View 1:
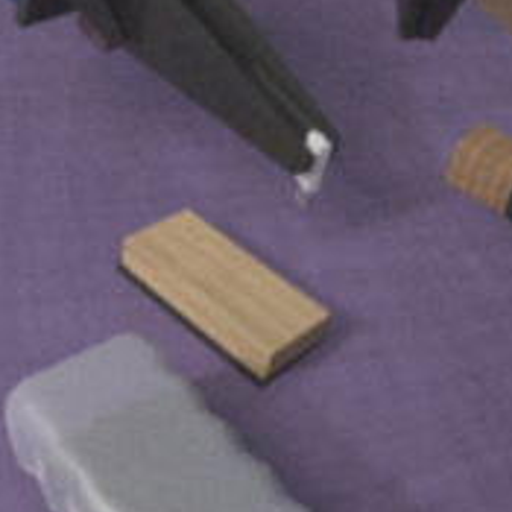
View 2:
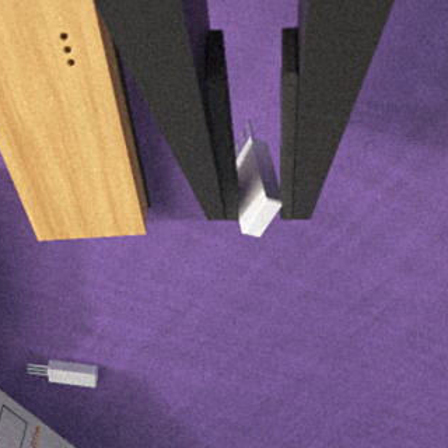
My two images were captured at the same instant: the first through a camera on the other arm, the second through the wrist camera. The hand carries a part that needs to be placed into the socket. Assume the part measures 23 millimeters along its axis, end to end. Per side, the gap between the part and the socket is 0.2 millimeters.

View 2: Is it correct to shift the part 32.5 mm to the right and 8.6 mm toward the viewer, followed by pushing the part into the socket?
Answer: Not yet. That move goes the wrong way. Swing the part's rear end 6.1 degrees to the left, pivoting on its leading end. Roll it 29.1 degrees anticlockwise, as seen from its rear end. Shift the part 32.5 mm to the left and 8.6 mm toward the viewer. Then guide it straight in.
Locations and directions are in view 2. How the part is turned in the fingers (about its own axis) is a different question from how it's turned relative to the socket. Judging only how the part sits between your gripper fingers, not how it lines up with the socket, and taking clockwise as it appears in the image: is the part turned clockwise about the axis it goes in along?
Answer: Yes
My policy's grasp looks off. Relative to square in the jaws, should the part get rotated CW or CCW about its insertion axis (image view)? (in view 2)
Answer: CCW
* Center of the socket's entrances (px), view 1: [195, 233]
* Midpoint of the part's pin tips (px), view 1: [299, 203]
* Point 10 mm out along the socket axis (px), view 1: [200, 206]
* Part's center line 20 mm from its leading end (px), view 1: [317, 148]
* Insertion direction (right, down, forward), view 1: [-0.18, 0.81, 0.55]
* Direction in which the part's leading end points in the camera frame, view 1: [-0.25, 0.84, 0.48]
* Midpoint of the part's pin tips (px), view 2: [242, 132]
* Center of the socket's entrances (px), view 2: [68, 50]
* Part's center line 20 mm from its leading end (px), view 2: [259, 205]
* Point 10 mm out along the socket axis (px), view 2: [62, 84]
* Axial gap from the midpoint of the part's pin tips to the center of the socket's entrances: 7.7 mm
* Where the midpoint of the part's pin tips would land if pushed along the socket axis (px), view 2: [240, 106]
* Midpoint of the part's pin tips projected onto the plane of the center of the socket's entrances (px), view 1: [294, 222]
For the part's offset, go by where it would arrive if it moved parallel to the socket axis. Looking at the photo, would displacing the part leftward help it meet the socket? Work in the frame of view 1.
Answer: Yes
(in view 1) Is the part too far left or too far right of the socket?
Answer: right
